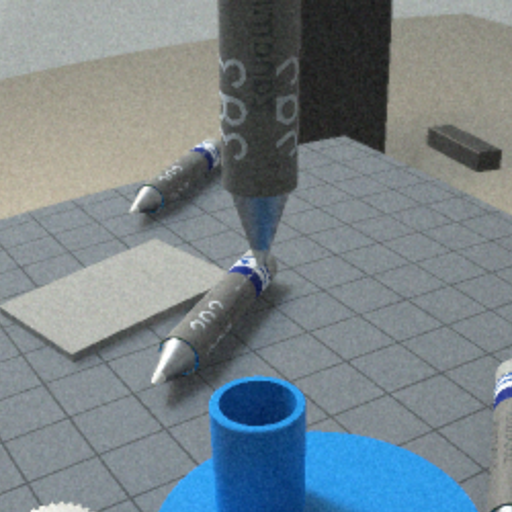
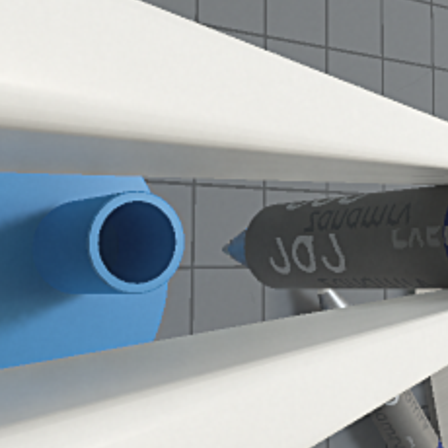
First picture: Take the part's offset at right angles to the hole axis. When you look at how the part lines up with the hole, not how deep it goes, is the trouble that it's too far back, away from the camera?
Yes
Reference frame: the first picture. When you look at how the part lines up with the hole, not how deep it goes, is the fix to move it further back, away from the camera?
No
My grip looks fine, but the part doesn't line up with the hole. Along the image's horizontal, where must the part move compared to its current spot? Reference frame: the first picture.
To the left of it.
